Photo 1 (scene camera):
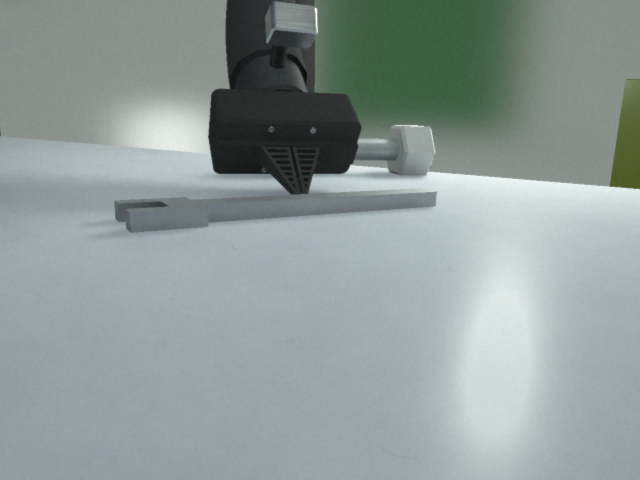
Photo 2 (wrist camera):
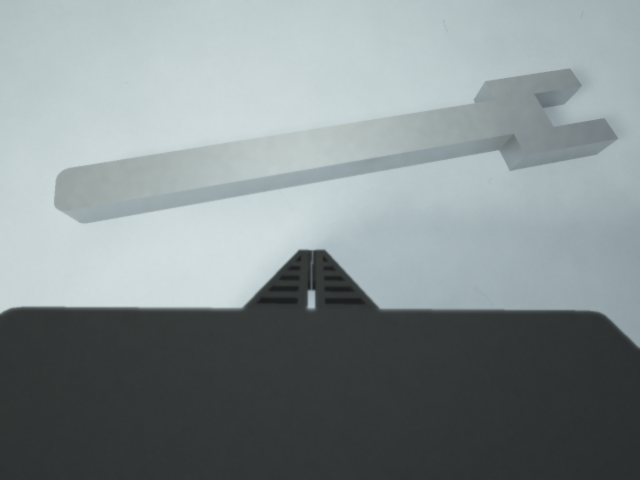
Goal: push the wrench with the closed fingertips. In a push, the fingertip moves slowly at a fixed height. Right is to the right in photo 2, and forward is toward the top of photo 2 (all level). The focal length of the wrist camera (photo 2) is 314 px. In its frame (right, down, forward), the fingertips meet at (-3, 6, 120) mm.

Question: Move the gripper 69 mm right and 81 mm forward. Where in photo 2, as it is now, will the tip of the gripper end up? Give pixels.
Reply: (456, 95)

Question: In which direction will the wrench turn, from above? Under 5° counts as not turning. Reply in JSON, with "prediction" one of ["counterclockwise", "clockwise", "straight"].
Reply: {"prediction": "counterclockwise"}
